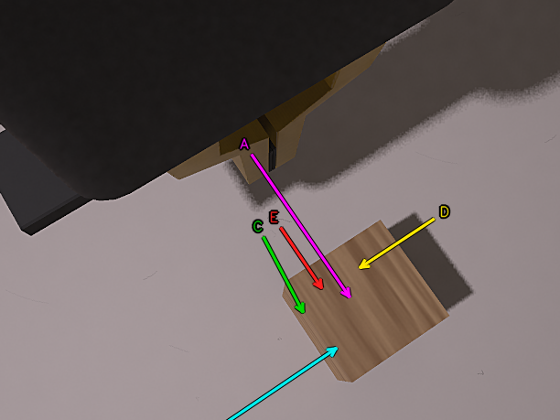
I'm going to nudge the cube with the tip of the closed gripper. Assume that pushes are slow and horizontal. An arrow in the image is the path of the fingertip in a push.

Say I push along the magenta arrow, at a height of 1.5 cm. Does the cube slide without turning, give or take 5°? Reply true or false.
true
